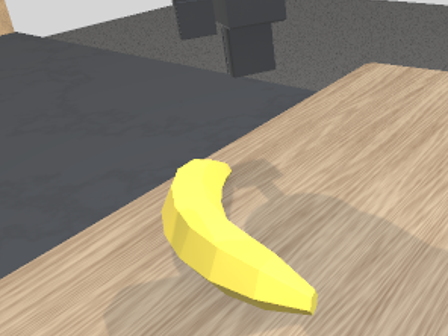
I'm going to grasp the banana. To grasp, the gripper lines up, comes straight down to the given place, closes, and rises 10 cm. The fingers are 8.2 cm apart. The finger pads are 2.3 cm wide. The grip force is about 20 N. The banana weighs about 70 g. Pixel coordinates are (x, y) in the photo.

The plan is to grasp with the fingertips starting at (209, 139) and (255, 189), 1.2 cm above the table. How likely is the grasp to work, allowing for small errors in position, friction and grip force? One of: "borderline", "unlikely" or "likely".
unlikely
